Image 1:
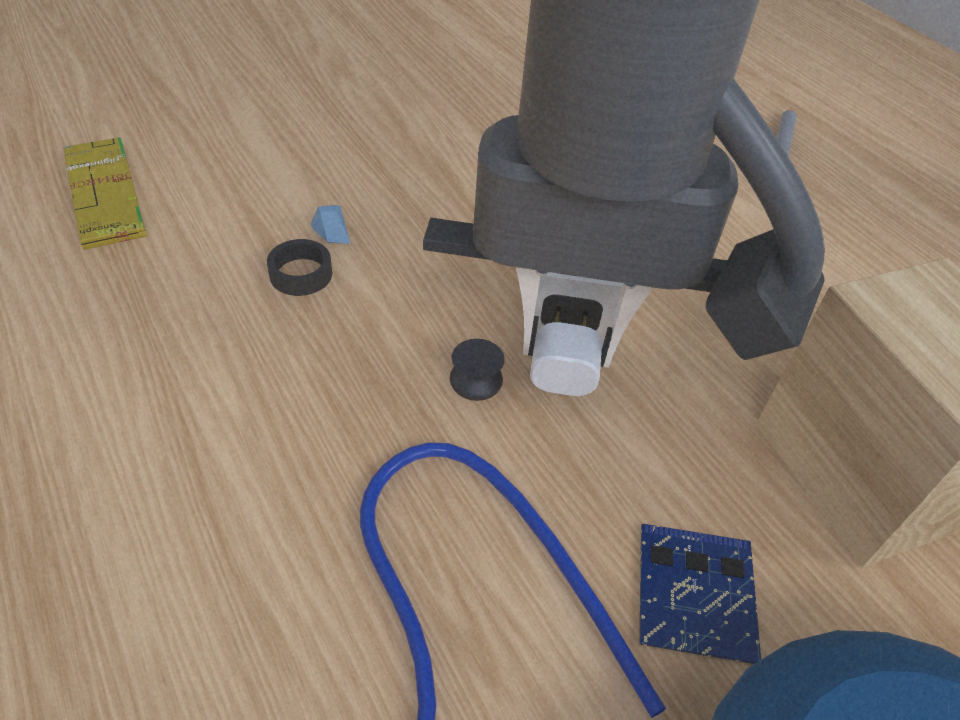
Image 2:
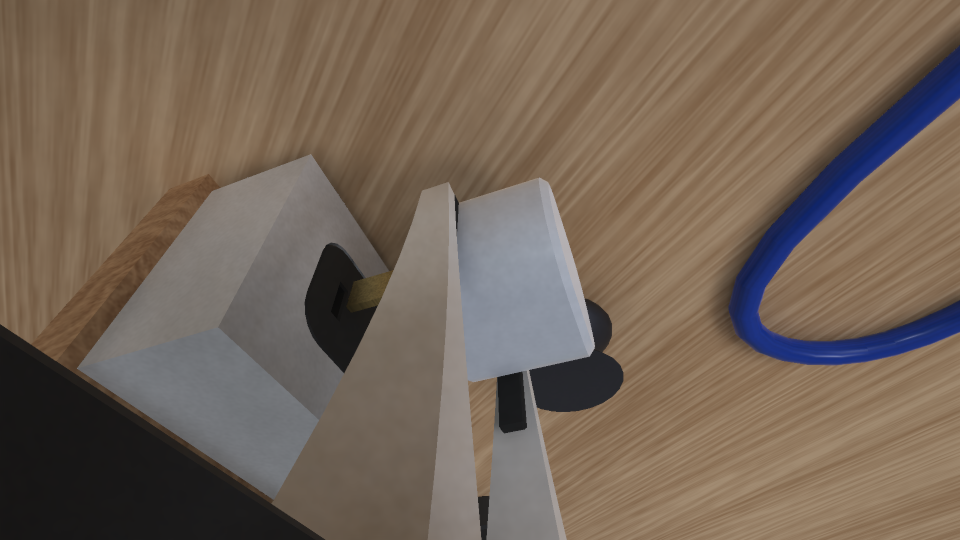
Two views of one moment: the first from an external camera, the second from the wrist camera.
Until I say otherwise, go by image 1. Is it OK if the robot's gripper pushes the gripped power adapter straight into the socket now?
Yes. It's lined up and straight, so slide it straight in.
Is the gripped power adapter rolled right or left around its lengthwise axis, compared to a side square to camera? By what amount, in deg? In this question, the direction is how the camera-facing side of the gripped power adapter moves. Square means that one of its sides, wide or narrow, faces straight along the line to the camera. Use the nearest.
right, 4 degrees
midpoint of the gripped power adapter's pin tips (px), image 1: x=570, y=317
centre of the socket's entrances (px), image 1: x=571, y=314
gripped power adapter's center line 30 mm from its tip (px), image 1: x=565, y=364
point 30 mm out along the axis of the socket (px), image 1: x=566, y=361
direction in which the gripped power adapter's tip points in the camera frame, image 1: [0.15, -0.73, 0.66]
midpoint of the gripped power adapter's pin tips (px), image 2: x=368, y=320
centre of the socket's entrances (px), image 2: x=358, y=324
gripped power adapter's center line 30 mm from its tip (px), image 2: x=525, y=278
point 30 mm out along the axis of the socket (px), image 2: x=513, y=281
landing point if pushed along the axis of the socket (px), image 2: x=358, y=323
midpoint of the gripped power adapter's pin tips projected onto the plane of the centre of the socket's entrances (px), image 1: x=571, y=314
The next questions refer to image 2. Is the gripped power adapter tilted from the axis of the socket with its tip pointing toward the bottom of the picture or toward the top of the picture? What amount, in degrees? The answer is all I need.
0 degrees
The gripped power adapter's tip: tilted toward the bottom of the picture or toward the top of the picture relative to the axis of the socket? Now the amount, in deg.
0 degrees
